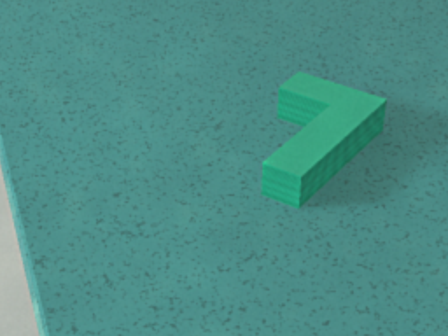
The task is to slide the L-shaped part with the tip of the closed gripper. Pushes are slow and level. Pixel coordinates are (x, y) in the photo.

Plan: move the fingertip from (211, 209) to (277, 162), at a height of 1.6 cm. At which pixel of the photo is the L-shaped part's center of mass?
(322, 133)

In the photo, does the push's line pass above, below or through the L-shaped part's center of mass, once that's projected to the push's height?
Through it

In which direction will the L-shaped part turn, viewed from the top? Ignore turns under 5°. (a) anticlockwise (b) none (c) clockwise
b
